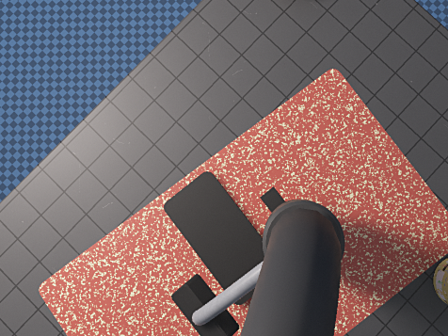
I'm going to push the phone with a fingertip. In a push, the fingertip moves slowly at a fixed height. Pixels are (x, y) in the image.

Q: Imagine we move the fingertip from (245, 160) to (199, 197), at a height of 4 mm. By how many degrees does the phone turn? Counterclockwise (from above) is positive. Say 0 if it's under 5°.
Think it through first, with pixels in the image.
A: In the image, it goes mostly left.
The center of mass is at (222, 236).
The push's line passes above the center of mass.
Pushing left, above the center of mass, turns it counterclockwise.
Answer: 23
